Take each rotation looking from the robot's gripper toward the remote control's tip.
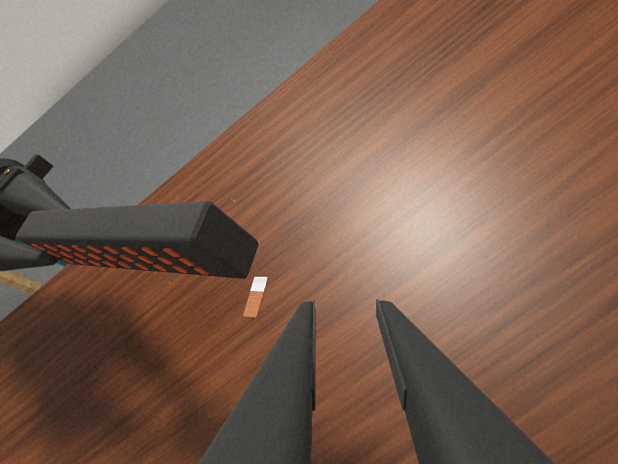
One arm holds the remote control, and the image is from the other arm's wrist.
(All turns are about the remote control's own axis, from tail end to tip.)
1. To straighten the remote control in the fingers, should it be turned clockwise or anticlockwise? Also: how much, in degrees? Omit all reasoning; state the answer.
Anticlockwise, 5°
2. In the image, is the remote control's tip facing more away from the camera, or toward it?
Toward
